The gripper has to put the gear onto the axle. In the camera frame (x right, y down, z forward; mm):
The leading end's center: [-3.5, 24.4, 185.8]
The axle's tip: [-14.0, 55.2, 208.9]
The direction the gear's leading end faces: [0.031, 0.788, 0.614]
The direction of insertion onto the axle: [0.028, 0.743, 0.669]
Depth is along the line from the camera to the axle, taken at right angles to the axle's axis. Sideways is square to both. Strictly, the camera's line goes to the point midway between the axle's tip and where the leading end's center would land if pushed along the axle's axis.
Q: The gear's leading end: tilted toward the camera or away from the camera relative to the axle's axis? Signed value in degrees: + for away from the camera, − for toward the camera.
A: -4
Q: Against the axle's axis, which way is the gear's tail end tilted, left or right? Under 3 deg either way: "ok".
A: ok
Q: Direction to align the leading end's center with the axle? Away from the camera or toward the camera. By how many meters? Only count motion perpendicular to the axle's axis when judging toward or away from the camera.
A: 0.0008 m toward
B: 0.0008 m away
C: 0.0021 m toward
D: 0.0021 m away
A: C
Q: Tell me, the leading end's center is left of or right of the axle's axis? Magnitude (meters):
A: 0.0119 m right
